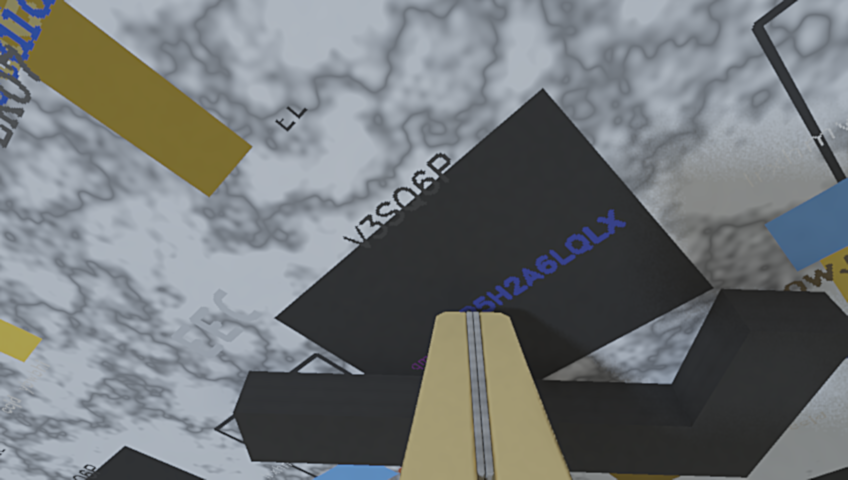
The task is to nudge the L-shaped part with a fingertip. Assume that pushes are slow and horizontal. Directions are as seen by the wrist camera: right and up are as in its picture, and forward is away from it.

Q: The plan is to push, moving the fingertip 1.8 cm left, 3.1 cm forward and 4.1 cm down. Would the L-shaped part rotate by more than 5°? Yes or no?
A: Yes
